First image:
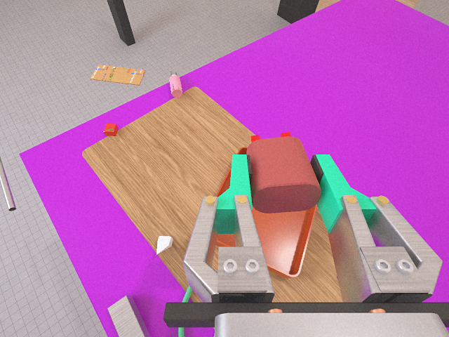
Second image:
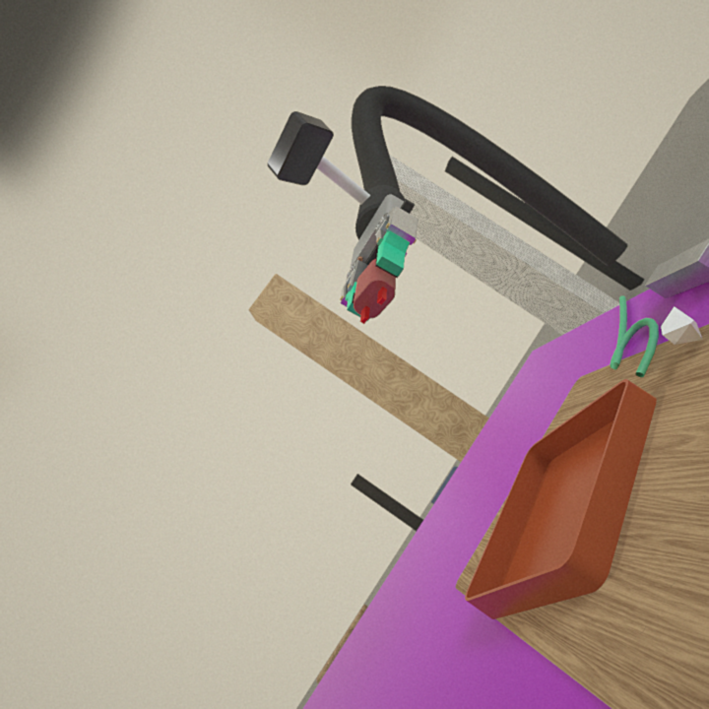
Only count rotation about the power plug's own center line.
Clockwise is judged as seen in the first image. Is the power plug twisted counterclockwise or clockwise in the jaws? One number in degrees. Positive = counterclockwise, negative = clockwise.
7
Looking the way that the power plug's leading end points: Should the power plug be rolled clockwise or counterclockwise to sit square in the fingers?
clockwise
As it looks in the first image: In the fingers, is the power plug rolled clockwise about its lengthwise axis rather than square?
no
